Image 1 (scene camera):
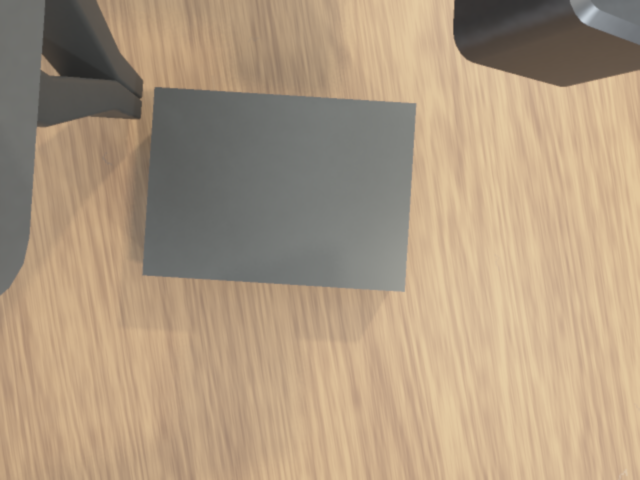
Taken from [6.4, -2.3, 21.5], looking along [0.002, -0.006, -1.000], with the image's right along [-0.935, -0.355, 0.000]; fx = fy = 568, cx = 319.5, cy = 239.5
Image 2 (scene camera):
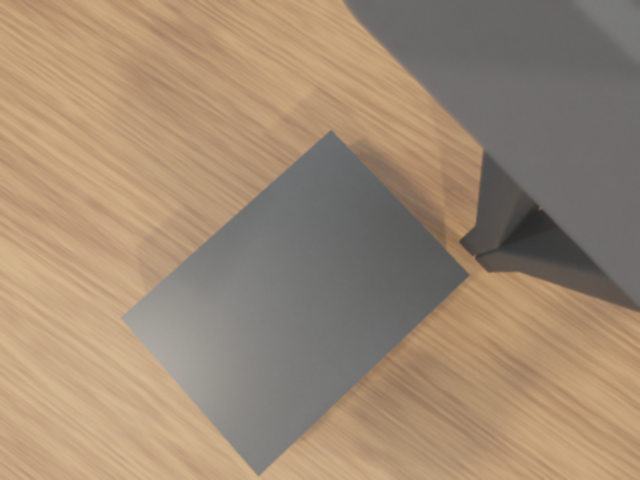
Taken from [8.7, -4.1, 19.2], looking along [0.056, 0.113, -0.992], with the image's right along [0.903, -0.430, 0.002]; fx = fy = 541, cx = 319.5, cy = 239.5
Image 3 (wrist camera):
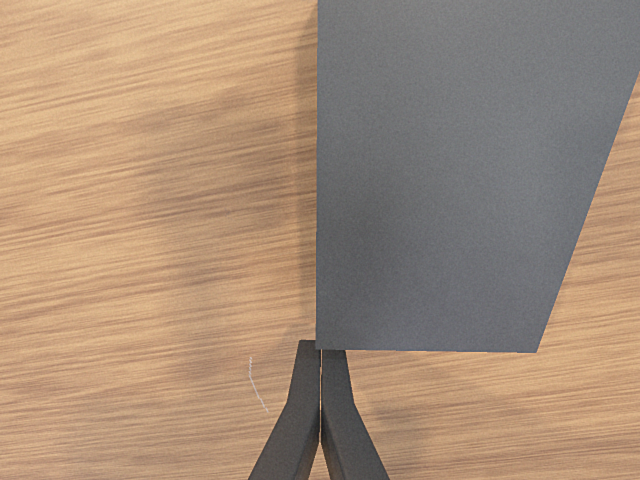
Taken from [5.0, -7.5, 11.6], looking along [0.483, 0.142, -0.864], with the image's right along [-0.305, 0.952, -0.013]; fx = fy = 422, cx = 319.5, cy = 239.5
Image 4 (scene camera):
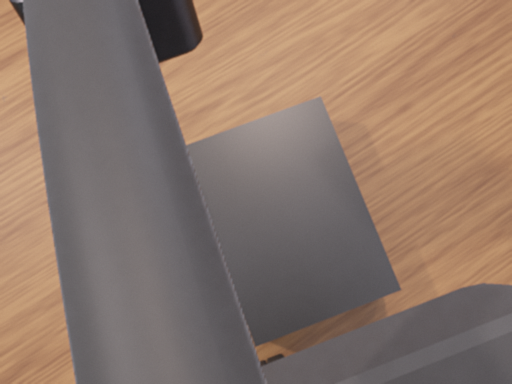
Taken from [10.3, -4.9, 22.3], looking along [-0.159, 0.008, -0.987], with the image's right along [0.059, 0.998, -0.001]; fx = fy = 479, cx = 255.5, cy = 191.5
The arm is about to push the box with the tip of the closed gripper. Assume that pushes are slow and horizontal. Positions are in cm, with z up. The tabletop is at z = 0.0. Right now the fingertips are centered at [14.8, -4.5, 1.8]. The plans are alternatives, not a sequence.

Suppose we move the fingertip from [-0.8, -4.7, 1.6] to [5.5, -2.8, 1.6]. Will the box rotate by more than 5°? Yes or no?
Yes

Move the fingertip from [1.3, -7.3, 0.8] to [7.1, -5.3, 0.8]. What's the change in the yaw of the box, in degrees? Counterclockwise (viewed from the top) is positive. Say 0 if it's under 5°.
6

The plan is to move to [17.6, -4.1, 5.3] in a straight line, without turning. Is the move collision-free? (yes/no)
yes

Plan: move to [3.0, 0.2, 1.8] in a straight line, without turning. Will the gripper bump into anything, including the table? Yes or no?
Yes

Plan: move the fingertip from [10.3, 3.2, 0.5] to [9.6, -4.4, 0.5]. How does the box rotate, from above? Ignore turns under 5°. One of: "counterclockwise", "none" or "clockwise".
clockwise

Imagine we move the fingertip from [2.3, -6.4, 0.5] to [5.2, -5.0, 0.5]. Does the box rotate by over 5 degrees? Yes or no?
No
